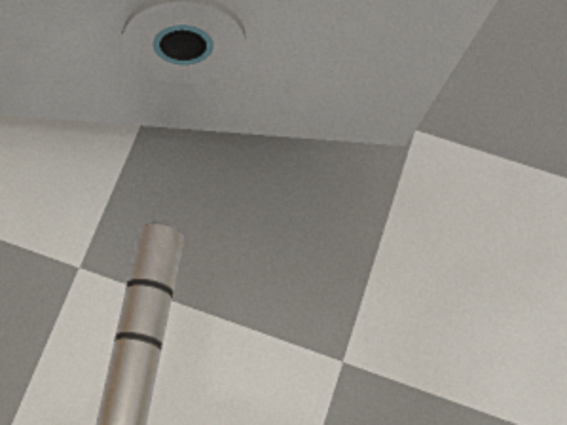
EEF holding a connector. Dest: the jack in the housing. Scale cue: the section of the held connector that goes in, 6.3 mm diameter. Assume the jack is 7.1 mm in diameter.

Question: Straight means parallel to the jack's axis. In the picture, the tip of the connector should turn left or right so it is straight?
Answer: left

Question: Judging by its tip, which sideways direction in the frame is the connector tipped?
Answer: Right

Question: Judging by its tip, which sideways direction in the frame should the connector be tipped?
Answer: Left

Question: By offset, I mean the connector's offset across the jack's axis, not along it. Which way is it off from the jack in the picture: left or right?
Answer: Left

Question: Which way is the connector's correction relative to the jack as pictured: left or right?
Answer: Right
